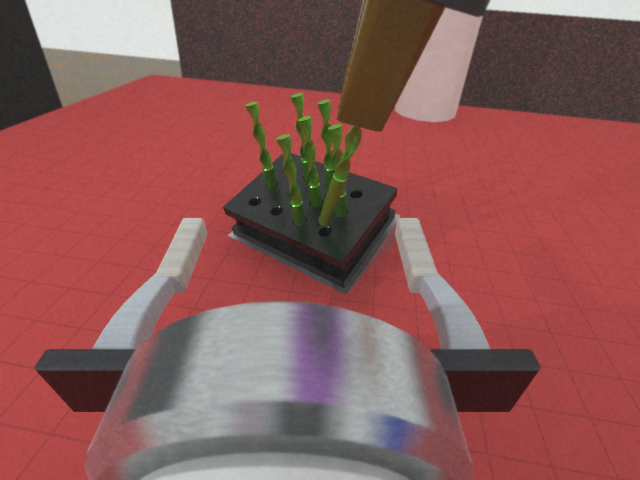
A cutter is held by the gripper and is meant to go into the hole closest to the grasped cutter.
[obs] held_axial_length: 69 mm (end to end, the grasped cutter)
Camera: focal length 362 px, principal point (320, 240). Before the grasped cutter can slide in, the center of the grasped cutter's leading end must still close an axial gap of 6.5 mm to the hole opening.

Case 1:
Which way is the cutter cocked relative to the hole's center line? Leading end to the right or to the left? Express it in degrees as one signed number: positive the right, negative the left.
-18
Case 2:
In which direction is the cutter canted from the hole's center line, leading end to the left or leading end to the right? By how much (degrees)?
left, 18 deg
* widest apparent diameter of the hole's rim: 13 px
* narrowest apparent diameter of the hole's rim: 9 px
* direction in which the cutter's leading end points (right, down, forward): [-0.22, 0.63, 0.75]
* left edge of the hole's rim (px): (318, 232)
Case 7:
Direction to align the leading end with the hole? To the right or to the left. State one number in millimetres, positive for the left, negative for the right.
0
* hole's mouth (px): (324, 231)
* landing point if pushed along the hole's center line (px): (325, 231)
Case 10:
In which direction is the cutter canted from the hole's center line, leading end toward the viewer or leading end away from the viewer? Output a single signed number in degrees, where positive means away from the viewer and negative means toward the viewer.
+3
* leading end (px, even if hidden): (324, 222)
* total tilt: 18 deg
